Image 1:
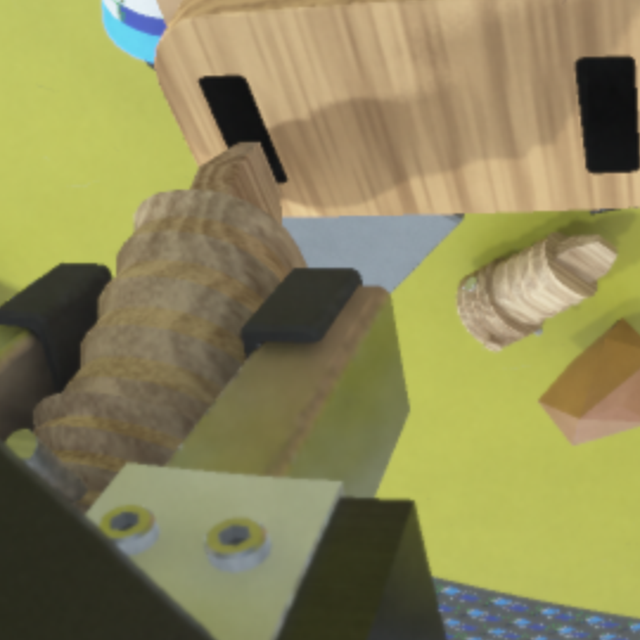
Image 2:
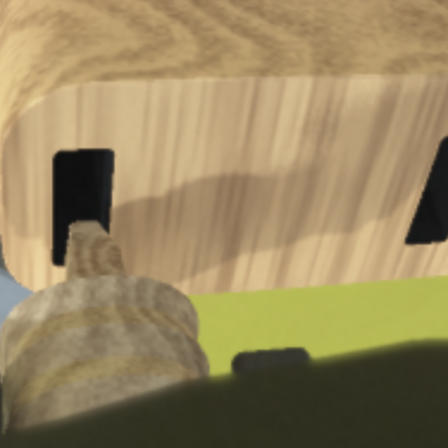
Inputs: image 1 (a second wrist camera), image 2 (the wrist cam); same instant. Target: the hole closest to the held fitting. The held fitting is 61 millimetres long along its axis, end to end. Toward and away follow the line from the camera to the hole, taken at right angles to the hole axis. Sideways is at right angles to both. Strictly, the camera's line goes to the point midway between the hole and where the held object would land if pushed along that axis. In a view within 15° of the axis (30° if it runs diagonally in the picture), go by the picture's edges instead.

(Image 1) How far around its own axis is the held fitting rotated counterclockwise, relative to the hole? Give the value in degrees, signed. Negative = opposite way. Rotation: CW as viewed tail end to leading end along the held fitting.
0

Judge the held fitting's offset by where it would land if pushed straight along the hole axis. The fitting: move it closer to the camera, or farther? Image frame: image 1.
Closer

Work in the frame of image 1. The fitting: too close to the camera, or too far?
Too far

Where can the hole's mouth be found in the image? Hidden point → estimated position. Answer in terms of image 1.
(244, 132)

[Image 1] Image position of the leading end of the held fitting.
(259, 169)

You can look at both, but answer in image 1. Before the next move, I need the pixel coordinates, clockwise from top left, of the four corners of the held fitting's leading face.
(237, 142), (259, 141), (281, 194), (260, 195)

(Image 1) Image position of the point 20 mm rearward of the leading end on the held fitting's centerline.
(218, 289)

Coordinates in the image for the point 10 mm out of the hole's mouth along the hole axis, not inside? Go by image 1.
(221, 190)

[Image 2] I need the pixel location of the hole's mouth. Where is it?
(81, 211)

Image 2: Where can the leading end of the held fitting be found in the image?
(83, 250)

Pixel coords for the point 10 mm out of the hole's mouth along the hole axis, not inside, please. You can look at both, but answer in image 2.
(90, 275)

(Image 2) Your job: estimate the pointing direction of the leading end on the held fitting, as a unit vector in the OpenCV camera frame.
[-0.05, -0.65, 0.76]

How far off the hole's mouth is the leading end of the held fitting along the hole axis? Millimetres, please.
0.6 mm

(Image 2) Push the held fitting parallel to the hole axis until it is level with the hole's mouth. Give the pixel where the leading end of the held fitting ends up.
(82, 247)

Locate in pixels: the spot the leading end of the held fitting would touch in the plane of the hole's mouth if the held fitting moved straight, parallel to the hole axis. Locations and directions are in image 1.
(260, 165)

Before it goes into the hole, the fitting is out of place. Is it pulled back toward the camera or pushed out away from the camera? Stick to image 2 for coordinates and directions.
Pushed out
